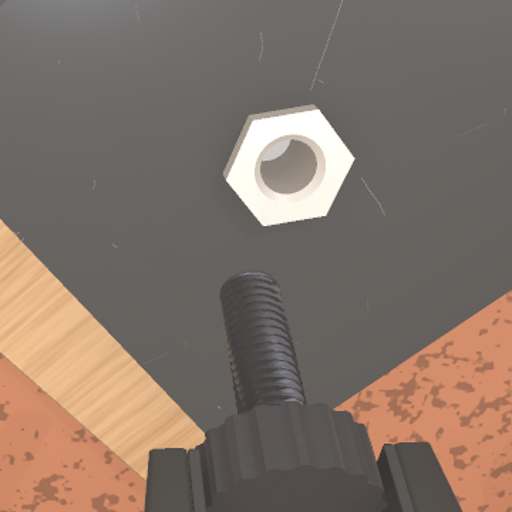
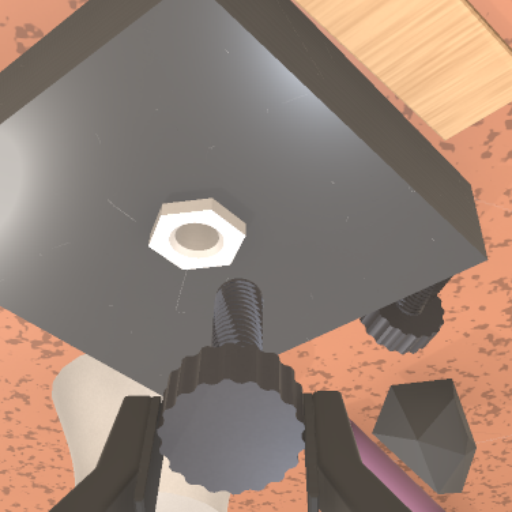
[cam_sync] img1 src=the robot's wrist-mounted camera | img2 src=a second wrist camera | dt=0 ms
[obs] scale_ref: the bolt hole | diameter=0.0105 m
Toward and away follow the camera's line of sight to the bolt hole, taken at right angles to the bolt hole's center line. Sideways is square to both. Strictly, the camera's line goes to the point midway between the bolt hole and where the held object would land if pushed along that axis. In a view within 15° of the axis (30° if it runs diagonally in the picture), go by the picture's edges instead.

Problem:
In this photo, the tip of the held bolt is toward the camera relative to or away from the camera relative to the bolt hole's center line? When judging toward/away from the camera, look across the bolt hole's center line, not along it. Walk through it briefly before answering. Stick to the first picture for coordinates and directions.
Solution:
The first picture: tip at (249,290), bolt hole at (290,169)
The second picture: tip at (239,297), bolt hole at (196,241)
Let g be the gap along the axis, d the offset away from the first picture's camera, and s the offset to the right in the first picture
s ≈ -16.1 mm
In the first picture it looks 11.9 mm out along the axis: 0.39 g + 0.91 d + 0.12 s = 11.9
In the second picture it looks 10.8 mm out along the axis: 0.77 g - 0.49 d + 0.4 s = 10.8
Solving: g = 25.2 mm, d = 4.4 mm
So: away

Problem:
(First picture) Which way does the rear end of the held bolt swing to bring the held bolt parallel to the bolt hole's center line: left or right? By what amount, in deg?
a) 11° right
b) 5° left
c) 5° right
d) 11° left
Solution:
a

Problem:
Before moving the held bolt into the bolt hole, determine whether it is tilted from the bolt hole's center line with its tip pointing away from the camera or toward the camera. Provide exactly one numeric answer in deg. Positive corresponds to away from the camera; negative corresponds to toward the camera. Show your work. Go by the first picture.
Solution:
If it were straight, the held bolt would be seen about 29° from end-on
It's seen about 47° from end-on
Its rear end leans 47 - 29 = 18° away from the camera, so its tip points toward the camera
So: -18
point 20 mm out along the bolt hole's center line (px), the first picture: (319,208)
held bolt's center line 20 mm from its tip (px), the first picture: (268,390)
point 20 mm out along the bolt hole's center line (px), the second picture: (190,311)
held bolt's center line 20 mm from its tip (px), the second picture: (235,359)
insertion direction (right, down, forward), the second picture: [0.01, -0.69, 0.72]
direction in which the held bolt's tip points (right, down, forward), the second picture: [0.00, -0.40, 0.92]
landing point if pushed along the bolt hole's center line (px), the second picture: (243,206)
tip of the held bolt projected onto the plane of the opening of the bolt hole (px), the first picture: (224,231)
